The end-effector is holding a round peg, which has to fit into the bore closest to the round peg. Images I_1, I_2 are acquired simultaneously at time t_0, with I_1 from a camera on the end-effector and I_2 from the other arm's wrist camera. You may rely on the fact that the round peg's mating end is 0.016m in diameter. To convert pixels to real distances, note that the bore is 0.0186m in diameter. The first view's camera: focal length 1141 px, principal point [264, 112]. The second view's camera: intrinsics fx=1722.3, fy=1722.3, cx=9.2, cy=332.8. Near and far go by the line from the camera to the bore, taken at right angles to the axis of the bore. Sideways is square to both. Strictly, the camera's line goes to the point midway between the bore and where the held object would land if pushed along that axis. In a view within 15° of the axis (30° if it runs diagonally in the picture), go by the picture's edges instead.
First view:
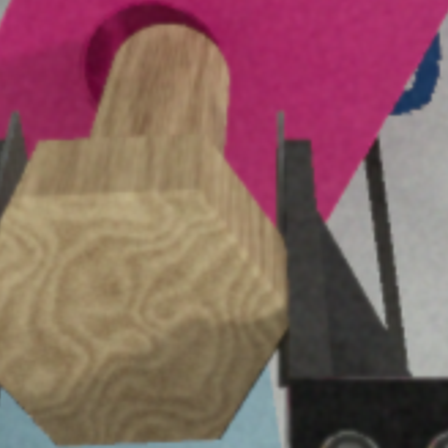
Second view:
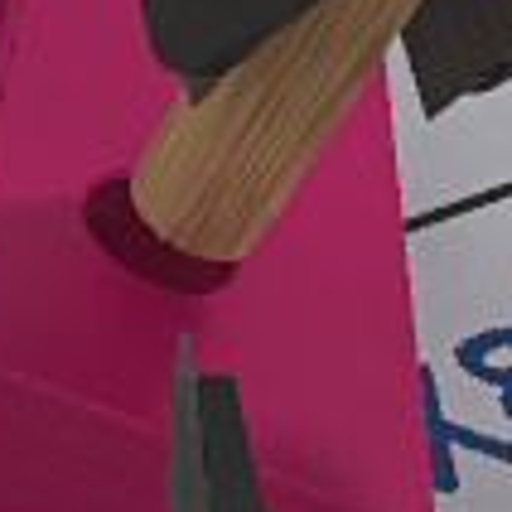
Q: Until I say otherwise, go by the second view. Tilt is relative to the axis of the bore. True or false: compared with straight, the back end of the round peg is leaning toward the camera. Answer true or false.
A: true
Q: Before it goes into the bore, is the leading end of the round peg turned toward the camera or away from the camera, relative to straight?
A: away
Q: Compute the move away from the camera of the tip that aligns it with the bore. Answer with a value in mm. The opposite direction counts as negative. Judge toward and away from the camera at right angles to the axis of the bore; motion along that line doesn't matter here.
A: -1.9
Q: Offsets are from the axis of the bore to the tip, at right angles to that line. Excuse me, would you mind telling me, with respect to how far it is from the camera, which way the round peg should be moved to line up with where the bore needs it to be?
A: Nearer the camera
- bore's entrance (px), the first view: [151, 70]
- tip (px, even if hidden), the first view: [170, 77]
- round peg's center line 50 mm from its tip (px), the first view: [131, 285]
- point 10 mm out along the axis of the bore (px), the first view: [148, 96]
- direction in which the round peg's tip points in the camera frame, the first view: [0.00, -0.42, 0.91]
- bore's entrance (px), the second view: [160, 230]
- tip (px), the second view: [192, 212]
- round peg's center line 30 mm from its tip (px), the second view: [319, 8]
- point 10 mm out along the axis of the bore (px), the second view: [200, 165]
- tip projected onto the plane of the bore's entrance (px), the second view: [180, 231]
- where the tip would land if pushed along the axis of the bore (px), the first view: [170, 69]
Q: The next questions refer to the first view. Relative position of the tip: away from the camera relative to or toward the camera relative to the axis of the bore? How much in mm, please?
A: toward, 0.3 mm
